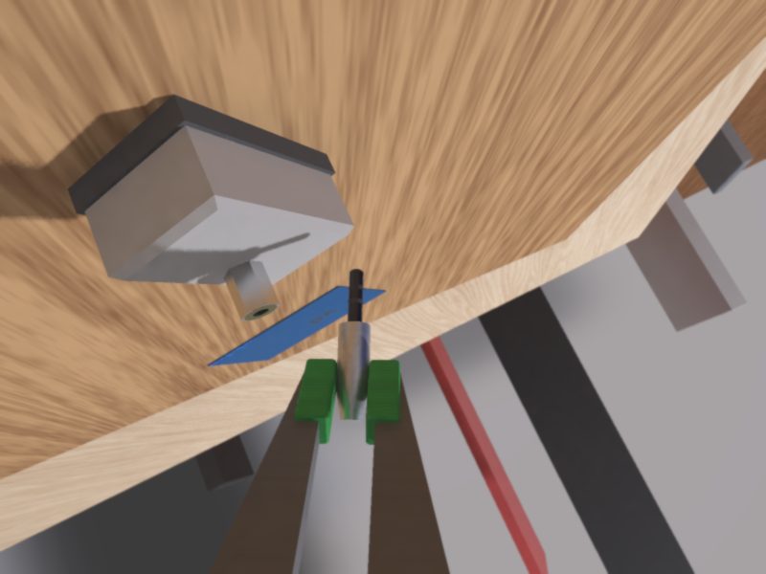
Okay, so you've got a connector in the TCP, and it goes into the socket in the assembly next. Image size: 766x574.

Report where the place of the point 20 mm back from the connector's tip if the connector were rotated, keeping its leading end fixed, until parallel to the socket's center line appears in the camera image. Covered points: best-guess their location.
(390, 344)

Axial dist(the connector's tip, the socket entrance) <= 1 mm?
Yes

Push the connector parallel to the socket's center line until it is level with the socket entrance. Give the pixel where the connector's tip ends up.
(355, 268)

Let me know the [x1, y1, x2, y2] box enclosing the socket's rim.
[252, 308, 268, 316]

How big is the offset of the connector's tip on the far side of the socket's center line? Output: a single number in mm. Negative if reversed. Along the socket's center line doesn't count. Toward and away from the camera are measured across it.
-3

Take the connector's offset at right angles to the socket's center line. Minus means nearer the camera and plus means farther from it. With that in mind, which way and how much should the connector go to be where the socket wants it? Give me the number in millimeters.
+3 mm

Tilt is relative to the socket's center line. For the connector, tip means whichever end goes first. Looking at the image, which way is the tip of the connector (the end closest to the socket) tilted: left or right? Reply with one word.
right

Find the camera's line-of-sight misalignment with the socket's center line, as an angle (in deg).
74.1°

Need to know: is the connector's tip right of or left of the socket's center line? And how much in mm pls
Right, 25 mm

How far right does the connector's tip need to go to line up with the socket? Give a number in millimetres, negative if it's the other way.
-25

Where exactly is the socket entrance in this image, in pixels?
(260, 312)

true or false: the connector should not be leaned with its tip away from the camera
true

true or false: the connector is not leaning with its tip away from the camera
false

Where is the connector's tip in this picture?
(356, 270)
